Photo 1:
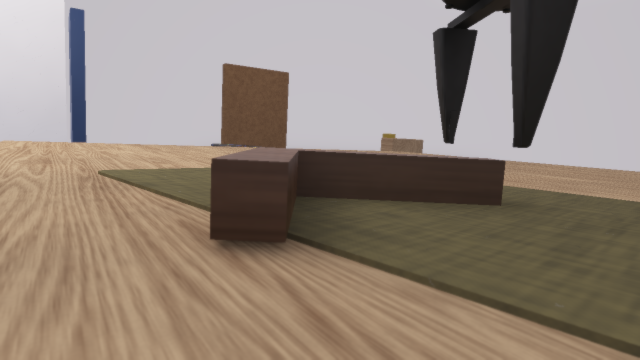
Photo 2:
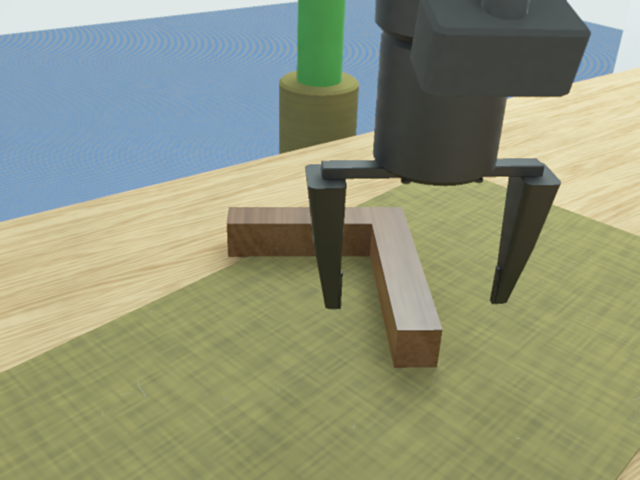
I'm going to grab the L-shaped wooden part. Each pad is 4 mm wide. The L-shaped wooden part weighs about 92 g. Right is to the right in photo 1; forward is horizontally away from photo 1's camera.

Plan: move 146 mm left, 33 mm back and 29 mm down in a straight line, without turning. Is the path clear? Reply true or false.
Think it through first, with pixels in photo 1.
Path of the gripper's tip: [478, 145] to [218, 188]
Height above the table: 34 mm to 5 mm
After 109 mm, a finger hits the L-shaped wooden part at [293, 155].
Answer: false
